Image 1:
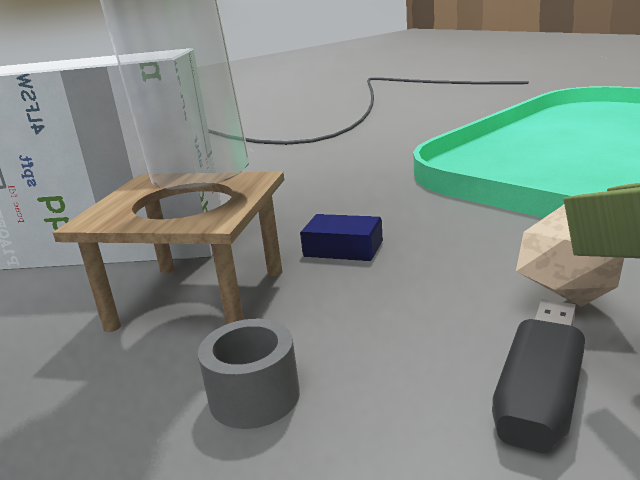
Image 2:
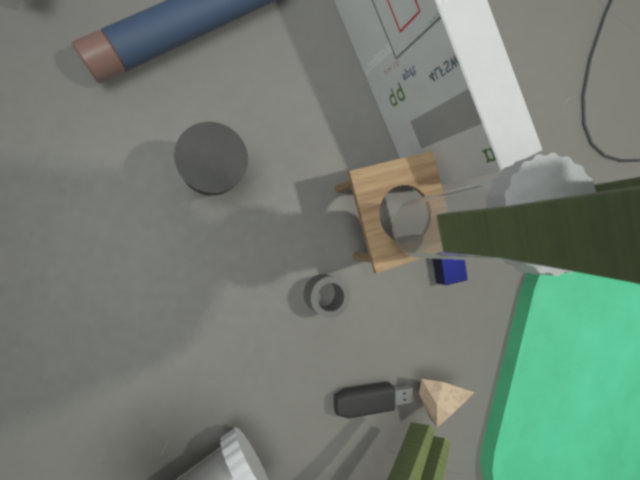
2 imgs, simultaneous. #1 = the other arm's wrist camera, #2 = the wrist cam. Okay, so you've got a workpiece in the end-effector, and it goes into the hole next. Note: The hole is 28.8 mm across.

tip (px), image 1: (201, 173)
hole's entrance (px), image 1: (183, 199)
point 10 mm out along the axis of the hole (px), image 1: (176, 166)
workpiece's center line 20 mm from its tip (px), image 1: (184, 101)
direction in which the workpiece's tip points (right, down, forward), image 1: [0.14, 0.89, 0.43]
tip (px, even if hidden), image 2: (417, 228)
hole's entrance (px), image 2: (405, 214)
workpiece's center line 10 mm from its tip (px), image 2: (429, 227)
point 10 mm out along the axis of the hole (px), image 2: (417, 212)
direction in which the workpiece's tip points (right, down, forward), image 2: [-0.25, 0.04, 0.97]
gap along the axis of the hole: 8 mm
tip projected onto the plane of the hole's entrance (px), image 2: (408, 229)
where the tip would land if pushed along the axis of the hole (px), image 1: (206, 200)
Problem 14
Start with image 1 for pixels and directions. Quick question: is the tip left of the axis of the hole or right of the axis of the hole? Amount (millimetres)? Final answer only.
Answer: 6 mm right
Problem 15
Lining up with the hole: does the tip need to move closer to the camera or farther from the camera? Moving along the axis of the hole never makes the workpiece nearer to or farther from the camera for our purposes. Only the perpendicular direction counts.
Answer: farther
